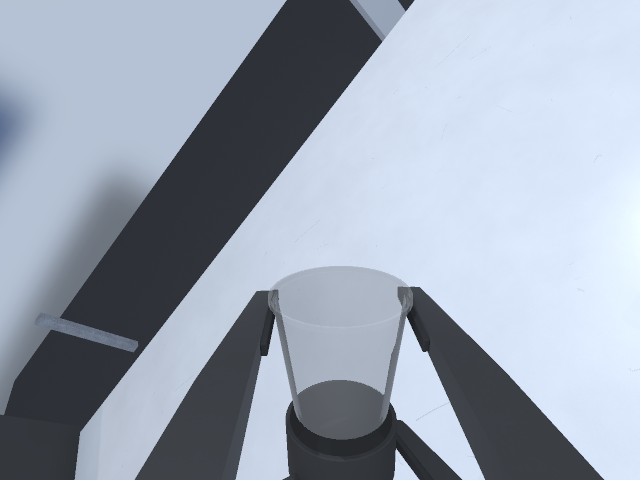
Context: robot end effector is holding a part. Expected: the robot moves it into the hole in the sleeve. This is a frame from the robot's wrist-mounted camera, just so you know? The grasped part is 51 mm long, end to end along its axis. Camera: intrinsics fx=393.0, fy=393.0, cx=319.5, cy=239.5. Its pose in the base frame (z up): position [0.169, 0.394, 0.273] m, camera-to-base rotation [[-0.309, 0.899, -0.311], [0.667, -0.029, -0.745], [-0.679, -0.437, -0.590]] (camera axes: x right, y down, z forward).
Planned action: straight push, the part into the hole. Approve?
Yes. It's lined up and straight, so slide it straight in.
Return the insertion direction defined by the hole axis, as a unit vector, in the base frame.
[0.76, -0.23, -0.61]
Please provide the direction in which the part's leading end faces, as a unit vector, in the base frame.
[0.76, -0.23, -0.61]
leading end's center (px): [340, 403]
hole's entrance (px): [340, 414]
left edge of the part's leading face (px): [294, 402]
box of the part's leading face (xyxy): [294, 374, 388, 439]
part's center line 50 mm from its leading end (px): [339, 294]
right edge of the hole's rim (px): [391, 415]
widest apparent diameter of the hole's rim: 102 px
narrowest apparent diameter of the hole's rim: 74 px
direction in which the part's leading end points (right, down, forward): [0.02, 0.95, 0.30]
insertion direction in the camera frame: [0.02, 0.95, 0.30]
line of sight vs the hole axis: 49°
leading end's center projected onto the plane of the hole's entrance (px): [341, 414]
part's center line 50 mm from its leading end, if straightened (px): [339, 294]
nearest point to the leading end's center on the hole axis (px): [340, 402]
